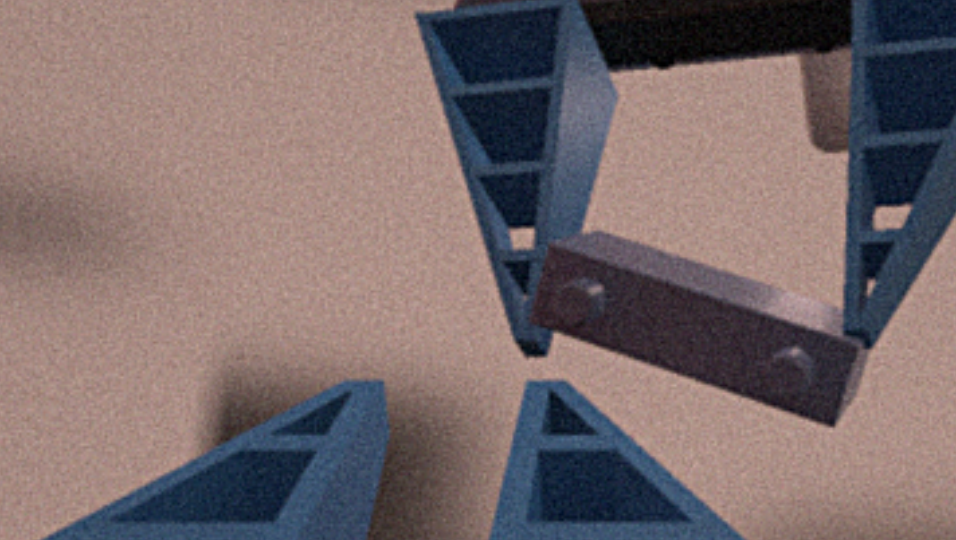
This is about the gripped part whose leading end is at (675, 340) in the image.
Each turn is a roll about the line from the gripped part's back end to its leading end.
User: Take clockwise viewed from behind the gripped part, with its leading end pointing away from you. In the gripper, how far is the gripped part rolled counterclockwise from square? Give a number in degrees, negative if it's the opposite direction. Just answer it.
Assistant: +20
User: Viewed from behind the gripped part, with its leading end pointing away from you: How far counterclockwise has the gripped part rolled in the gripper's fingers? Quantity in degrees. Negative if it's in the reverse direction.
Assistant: +20
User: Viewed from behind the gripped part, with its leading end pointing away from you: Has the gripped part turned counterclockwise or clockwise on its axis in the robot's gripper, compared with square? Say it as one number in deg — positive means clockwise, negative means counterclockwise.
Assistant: -20
